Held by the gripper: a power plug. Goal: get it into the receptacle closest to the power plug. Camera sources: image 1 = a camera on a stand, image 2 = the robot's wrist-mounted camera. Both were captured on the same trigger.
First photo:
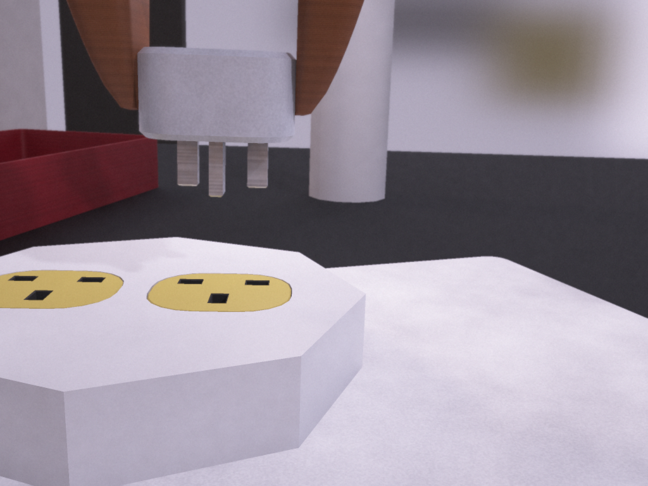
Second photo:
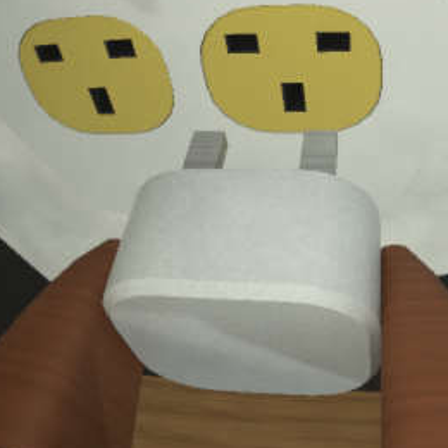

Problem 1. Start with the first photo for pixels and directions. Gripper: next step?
It's lined up and straight, so slide it straight in.
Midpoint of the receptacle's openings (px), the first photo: x=221, y=290
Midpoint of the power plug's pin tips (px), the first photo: x=219, y=190
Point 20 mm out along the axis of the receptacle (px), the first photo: x=220, y=229
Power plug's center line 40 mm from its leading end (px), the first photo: x=220, y=56
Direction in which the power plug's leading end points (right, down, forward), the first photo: [-0.04, 0.97, 0.23]
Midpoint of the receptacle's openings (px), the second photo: x=290, y=74
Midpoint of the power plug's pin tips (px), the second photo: x=271, y=169
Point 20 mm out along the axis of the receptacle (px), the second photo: x=280, y=129
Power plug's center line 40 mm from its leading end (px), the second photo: x=244, y=345
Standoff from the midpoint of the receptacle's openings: 32 mm
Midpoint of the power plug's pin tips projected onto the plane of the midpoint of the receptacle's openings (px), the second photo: x=290, y=74
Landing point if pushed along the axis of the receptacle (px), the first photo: x=220, y=290
